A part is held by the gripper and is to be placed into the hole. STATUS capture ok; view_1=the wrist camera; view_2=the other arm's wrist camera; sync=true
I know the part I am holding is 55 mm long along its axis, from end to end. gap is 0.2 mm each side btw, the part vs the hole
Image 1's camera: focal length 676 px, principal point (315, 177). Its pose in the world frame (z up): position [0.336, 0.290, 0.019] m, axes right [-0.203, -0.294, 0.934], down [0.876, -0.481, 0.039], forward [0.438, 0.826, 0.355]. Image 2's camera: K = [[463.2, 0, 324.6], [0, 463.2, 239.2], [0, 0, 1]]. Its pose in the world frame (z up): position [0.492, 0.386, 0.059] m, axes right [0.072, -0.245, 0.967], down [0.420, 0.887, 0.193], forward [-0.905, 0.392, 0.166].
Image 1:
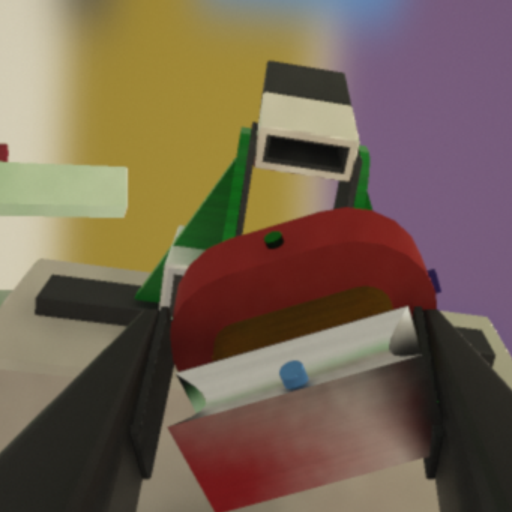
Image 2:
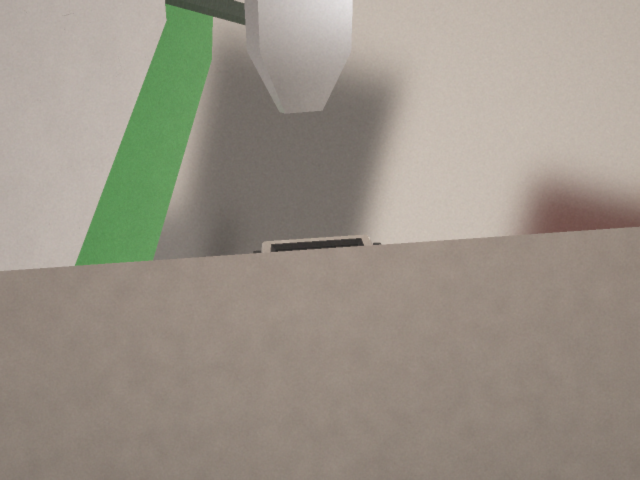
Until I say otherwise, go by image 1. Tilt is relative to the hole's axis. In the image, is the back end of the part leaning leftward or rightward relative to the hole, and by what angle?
Rightward, 2.6°

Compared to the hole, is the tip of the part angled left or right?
Left.

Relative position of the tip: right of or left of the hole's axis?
Left

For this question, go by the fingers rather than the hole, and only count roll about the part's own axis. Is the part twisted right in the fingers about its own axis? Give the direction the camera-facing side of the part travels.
No

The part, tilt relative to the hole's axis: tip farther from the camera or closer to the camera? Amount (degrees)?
0.8° farther

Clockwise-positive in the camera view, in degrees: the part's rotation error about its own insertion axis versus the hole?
-27.1°

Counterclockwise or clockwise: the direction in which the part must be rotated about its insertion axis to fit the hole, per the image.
clockwise

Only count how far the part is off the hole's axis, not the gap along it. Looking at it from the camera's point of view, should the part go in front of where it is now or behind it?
front
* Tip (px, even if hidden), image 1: (294, 228)
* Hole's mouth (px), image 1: (306, 154)
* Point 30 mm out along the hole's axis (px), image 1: (308, 217)
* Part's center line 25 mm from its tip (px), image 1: (301, 302)
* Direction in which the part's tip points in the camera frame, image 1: [-0.07, -0.44, 0.90]
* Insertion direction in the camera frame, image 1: [-0.03, -0.45, 0.89]
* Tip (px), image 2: (301, 111)
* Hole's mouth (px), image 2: (317, 248)
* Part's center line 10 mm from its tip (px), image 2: (300, 51)
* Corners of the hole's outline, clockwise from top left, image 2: (275, 245), (357, 240), (361, 250), (275, 256)
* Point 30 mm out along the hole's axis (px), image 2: (311, 104)
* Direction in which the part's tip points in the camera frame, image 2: [-0.01, 0.92, 0.40]
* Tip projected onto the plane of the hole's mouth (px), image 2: (308, 255)
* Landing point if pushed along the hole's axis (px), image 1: (294, 165)
